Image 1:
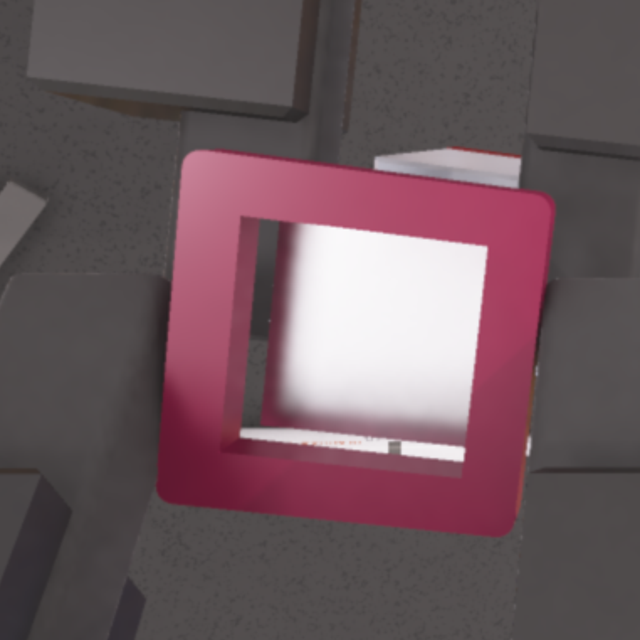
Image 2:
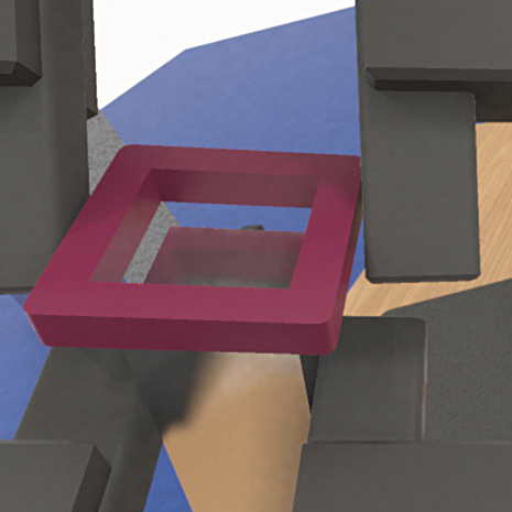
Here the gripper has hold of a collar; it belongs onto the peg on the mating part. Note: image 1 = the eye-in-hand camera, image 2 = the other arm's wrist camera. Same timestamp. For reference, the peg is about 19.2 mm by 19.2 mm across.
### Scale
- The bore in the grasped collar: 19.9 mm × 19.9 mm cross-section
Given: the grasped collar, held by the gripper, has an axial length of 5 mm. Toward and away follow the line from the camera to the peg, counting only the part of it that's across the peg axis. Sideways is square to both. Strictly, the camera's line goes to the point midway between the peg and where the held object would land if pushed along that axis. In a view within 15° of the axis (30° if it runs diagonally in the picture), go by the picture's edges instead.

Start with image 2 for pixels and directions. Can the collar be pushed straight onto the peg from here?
Yes. It's lined up and straight, so slide it straight on.

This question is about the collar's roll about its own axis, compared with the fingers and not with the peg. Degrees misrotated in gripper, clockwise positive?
+7°

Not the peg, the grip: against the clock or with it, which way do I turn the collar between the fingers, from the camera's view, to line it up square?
against
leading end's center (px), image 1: (367, 339)
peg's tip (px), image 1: (379, 334)
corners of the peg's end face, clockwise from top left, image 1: (279, 215), (498, 243), (474, 448), (260, 425)
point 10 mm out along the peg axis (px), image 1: (350, 355)
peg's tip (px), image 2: (229, 280)
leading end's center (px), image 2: (223, 257)
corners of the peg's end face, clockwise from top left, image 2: (170, 226), (323, 232), (296, 342), (117, 336)
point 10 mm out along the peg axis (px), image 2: (211, 213)
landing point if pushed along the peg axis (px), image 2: (230, 281)
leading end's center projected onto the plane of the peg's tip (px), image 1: (377, 331)
